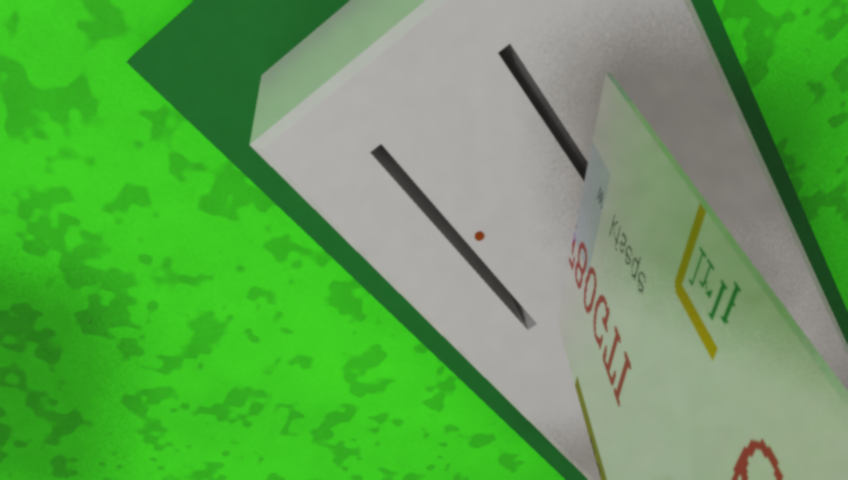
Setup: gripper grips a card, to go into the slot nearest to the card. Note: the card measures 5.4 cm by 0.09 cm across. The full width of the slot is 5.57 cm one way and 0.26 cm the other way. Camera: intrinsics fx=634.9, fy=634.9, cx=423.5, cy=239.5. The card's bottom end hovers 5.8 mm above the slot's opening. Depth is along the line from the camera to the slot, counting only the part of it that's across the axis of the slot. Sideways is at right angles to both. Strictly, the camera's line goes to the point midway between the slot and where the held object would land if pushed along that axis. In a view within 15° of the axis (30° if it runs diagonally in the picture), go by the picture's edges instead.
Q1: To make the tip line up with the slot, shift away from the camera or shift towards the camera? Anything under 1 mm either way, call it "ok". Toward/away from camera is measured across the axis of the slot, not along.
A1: towards
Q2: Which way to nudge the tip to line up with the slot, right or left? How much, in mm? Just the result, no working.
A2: 5.8 mm right
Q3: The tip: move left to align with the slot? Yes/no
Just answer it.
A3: no
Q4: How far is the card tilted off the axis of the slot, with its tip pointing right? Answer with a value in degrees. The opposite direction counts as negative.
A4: 9
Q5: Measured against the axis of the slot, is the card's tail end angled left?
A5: yes
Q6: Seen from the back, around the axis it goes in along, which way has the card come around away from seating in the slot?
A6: Clockwise
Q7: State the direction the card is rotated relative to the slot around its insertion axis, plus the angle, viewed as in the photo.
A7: clockwise, 38°
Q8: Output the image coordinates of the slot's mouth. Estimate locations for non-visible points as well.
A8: [580, 163]
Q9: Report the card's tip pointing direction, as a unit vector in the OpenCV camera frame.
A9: [-0.01, -0.56, 0.83]
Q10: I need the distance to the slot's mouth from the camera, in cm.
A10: 12.6 cm
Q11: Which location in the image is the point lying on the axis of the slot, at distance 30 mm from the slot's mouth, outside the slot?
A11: [654, 243]
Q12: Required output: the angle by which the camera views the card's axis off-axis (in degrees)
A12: 35
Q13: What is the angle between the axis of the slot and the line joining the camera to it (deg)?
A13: 33
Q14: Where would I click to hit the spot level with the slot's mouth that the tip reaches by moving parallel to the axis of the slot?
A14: [569, 198]
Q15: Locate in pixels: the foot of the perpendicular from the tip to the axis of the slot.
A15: [592, 176]
